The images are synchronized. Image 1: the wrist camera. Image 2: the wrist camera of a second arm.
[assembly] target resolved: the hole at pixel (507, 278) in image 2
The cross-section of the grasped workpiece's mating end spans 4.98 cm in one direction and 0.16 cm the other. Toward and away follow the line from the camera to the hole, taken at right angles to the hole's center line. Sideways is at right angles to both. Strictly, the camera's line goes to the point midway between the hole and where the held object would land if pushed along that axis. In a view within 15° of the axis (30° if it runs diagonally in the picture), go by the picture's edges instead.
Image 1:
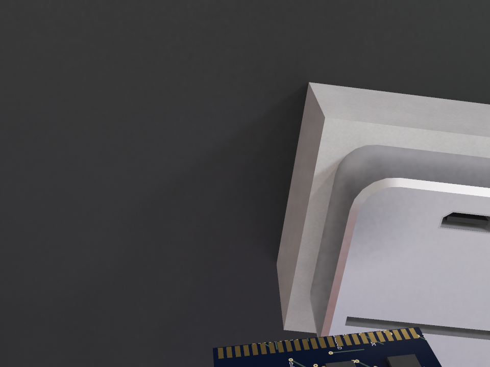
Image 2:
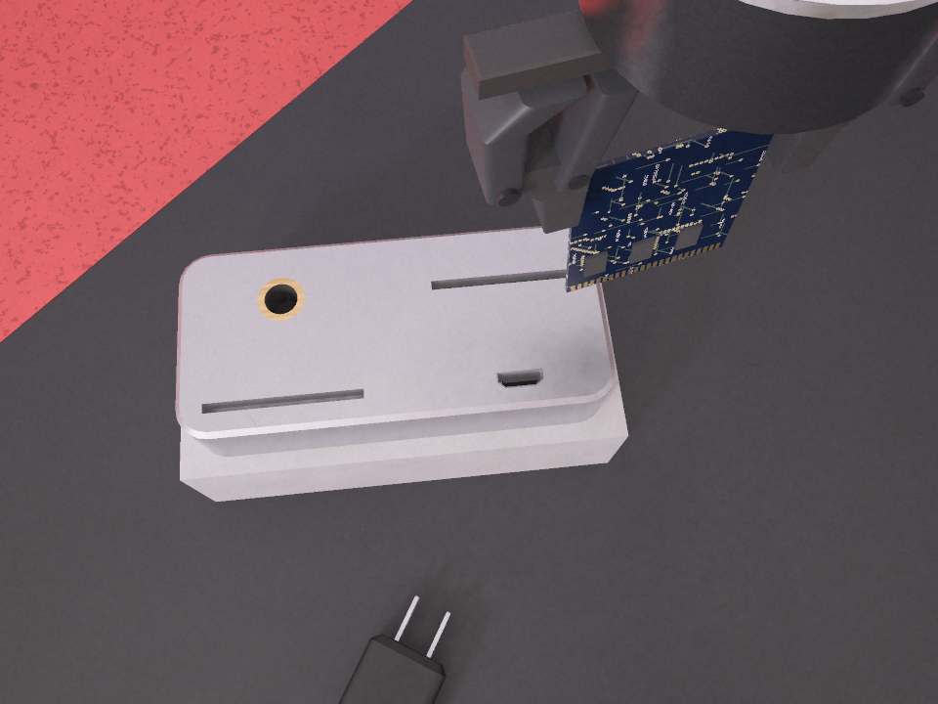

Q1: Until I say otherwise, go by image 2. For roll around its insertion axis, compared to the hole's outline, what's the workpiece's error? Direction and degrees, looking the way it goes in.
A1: Counterclockwise 10°
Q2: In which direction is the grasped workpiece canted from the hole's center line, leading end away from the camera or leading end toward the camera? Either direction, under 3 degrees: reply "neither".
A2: neither
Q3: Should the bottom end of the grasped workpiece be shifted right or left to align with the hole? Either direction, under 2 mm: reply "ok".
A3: Left
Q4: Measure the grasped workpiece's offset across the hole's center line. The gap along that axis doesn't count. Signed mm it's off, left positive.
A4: -40.9 mm
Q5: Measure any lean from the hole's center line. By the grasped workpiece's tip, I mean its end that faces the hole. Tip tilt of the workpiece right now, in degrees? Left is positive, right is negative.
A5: -5°
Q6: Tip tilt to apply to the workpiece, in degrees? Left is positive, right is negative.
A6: +5°
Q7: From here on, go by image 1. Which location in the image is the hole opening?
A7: [432, 329]
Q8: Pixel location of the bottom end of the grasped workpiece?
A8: [316, 339]
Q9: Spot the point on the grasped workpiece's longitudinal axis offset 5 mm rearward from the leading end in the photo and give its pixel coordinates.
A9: [321, 353]
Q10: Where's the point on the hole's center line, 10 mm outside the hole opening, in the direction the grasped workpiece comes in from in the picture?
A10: [444, 353]
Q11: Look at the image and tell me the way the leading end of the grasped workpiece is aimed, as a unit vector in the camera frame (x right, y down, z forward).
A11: [-0.09, -0.42, 0.90]
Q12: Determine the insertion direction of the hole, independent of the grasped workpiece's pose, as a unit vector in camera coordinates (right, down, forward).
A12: [0.00, -0.42, 0.91]
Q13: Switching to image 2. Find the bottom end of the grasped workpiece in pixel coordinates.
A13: [643, 267]
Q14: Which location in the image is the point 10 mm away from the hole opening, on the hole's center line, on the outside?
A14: [508, 265]
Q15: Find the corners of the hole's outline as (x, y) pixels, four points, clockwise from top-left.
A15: [430, 281], [581, 267], [583, 276], [431, 289]
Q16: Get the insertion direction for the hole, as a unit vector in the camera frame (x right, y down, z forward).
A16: [-0.01, 0.35, 0.94]
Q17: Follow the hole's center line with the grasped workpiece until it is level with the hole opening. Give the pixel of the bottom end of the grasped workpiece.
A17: [628, 299]
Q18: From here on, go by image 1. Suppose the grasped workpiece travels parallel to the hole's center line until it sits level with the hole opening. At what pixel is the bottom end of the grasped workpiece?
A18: [305, 282]
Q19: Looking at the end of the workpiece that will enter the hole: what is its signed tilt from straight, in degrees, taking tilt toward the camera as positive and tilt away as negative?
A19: 2°
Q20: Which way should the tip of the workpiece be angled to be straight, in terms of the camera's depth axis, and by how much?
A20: Away from the camera, 2°
